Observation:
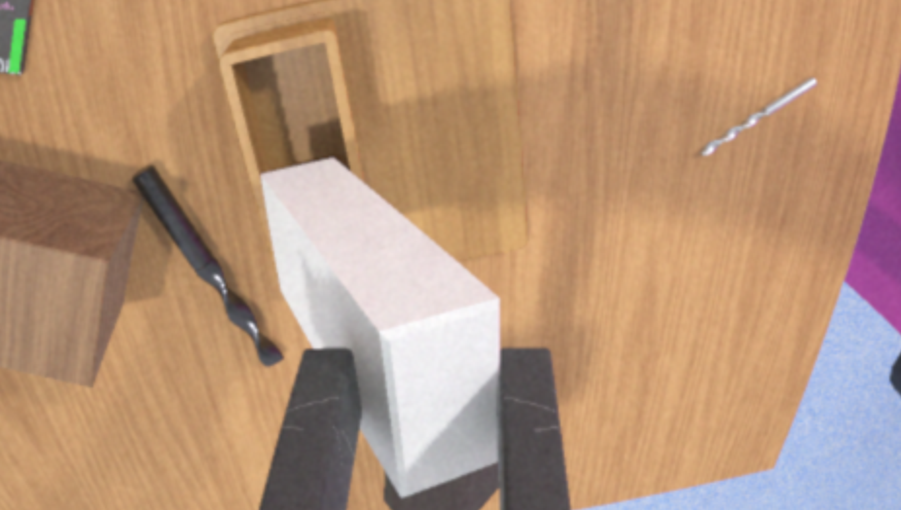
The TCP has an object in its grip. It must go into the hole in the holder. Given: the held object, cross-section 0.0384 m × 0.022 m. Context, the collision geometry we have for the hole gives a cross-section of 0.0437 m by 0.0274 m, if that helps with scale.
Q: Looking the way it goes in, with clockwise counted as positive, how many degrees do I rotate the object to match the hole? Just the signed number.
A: -6
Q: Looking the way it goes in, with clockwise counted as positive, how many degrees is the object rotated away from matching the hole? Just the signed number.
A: +6
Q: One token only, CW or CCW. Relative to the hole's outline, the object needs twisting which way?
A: CCW
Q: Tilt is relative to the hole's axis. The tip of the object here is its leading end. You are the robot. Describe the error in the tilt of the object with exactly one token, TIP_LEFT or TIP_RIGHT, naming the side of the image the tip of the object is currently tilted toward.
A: TIP_LEFT
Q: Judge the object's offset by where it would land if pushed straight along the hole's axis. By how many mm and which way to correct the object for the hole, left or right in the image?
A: 5 mm left
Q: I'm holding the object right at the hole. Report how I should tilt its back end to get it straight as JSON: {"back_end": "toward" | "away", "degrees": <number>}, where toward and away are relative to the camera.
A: {"back_end": "away", "degrees": 6}
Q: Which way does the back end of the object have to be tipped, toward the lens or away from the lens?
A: Away from the lens
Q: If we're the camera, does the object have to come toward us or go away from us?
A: toward us
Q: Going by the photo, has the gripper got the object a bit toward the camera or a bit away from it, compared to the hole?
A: A bit away from the camera, 30 mm.
